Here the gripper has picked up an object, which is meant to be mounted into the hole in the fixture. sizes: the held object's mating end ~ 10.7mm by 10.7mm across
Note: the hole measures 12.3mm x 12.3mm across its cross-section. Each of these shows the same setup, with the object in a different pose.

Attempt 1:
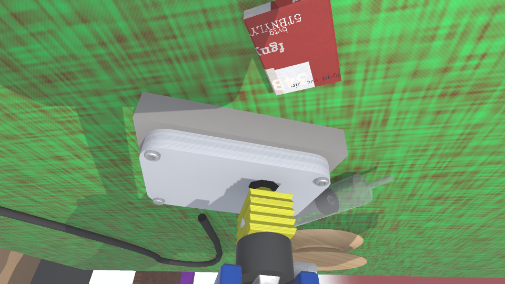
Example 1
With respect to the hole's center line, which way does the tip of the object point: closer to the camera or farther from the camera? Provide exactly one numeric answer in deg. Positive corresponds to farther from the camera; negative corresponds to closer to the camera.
+9
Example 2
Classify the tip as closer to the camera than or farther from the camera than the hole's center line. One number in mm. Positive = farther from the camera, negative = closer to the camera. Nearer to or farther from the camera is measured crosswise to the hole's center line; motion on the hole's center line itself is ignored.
+0.6
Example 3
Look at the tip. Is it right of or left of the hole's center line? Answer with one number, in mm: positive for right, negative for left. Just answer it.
-0.2
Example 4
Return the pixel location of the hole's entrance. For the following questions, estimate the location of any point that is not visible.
x=263, y=186
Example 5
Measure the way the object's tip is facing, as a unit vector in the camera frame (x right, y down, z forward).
[0.01, -0.73, 0.69]
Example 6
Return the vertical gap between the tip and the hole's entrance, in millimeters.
2.6

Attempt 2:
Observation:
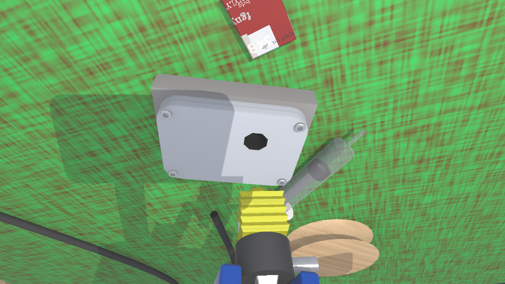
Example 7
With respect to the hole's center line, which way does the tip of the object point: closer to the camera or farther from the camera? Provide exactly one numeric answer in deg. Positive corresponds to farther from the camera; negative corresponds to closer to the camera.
-2
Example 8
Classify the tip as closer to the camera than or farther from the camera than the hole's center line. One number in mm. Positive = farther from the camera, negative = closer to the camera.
-4.1
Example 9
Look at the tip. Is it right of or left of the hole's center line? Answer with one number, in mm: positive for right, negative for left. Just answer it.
+0.6
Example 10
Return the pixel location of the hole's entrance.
x=255, y=141
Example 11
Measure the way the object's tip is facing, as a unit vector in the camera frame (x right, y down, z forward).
[-0.06, -0.72, 0.69]
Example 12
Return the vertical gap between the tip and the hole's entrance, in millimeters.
36.7

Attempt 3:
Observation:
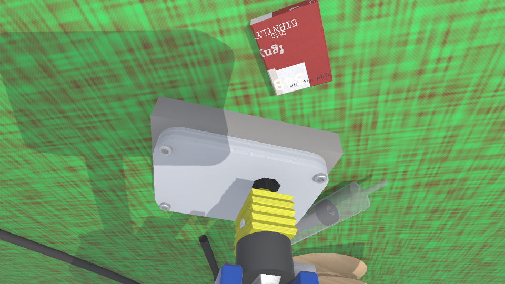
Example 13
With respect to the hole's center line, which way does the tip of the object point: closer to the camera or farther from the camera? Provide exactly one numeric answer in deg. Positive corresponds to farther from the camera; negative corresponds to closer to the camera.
+1
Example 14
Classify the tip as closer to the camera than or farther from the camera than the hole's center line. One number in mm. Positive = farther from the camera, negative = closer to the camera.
-4.3
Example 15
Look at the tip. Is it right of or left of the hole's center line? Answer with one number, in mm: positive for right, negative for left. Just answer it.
-1.9
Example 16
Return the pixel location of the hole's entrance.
x=266, y=186
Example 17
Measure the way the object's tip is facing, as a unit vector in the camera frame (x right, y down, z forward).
[0.00, -0.70, 0.71]
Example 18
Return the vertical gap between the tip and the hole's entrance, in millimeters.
7.3

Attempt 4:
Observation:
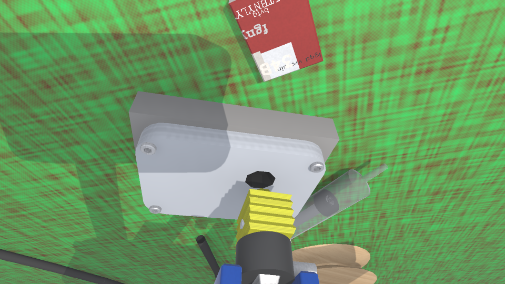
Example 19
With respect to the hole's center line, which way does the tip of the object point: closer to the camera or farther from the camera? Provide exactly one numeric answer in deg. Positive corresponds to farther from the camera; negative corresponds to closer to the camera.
+2
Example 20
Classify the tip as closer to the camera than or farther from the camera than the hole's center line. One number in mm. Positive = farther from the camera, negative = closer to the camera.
+4.1
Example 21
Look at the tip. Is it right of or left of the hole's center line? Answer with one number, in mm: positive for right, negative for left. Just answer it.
+0.4
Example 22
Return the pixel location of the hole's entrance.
x=260, y=180
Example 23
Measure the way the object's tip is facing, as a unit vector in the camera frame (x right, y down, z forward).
[0.00, -0.70, 0.71]
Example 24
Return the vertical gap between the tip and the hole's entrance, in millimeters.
4.8

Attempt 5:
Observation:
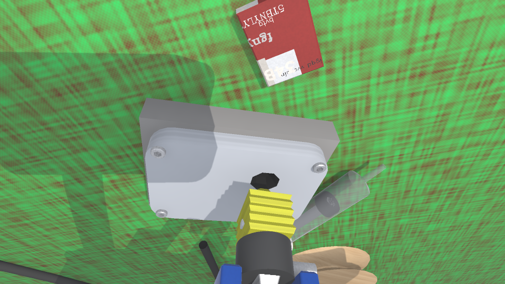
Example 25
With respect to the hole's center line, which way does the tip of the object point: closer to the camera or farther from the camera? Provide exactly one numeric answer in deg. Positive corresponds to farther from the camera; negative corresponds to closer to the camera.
+1
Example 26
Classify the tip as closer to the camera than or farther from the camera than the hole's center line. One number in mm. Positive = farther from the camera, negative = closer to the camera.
0.0
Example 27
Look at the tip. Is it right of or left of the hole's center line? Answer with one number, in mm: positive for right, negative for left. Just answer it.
-1.9
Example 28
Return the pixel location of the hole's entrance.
x=264, y=181
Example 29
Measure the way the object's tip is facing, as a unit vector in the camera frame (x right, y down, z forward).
[0.00, -0.70, 0.71]
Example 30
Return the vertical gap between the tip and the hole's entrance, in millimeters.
6.7

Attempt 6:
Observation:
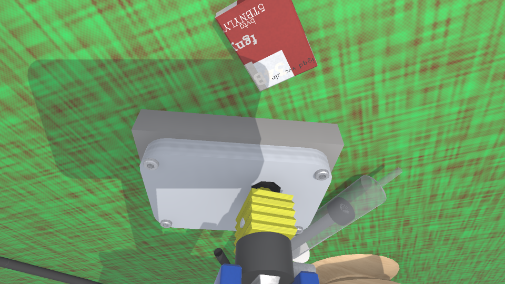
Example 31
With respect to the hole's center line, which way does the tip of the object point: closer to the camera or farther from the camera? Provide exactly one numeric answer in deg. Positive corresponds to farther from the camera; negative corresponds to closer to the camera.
-1
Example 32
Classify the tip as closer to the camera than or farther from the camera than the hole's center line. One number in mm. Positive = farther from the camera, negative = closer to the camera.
+1.5
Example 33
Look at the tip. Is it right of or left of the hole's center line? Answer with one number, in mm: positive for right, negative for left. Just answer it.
-1.4
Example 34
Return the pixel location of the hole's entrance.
x=265, y=190
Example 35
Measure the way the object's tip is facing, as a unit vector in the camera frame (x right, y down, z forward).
[0.01, -0.72, 0.69]
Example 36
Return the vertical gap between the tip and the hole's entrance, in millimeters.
0.3
